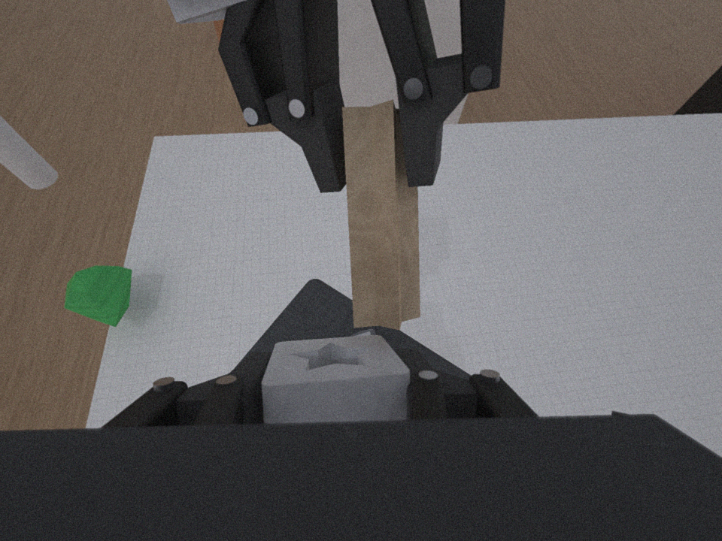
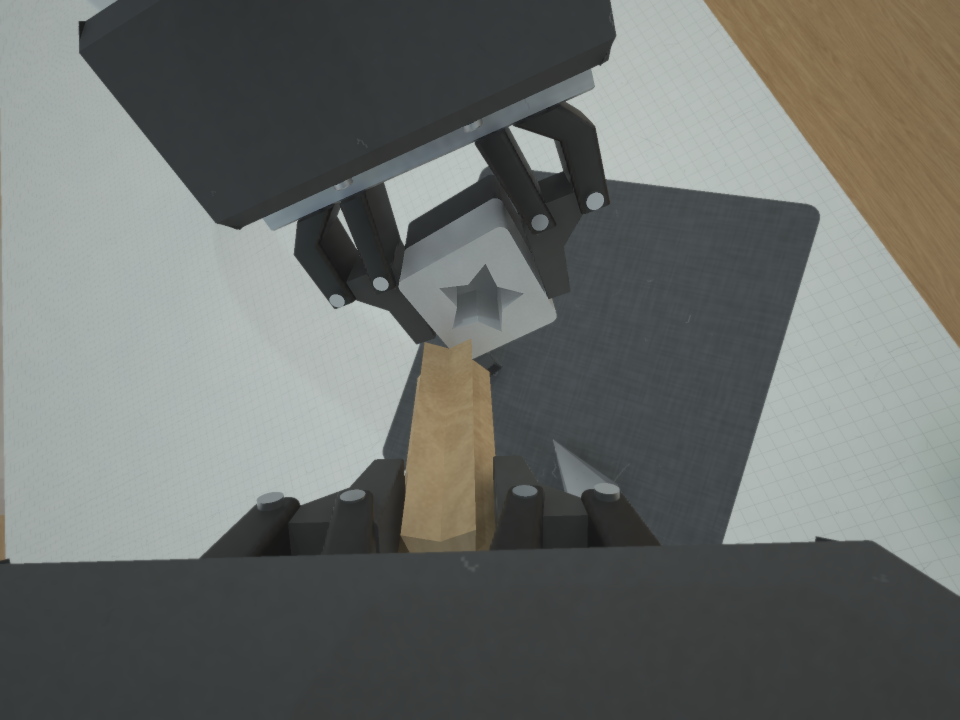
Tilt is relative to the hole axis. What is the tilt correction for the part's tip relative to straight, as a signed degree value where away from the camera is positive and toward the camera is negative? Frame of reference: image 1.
-5°

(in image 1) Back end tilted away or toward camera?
toward

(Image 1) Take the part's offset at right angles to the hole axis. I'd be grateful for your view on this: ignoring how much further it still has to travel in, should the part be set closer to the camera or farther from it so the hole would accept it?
closer

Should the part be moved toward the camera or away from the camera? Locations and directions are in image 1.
toward the camera

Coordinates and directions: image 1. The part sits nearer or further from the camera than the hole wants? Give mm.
Further, 14.6 mm.

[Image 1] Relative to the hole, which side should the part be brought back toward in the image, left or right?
Left

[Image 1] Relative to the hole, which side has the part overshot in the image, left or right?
Right

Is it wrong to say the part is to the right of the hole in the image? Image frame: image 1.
No
